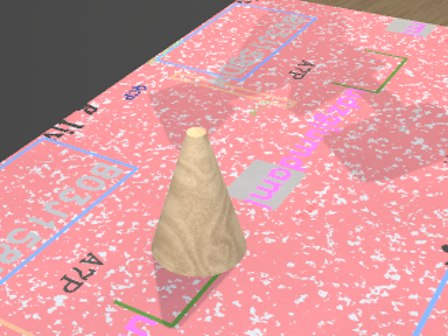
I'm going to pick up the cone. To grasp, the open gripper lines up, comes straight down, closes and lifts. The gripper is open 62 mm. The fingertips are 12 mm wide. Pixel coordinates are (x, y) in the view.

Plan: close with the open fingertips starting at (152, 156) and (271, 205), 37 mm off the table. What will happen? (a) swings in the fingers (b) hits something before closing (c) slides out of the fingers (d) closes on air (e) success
e
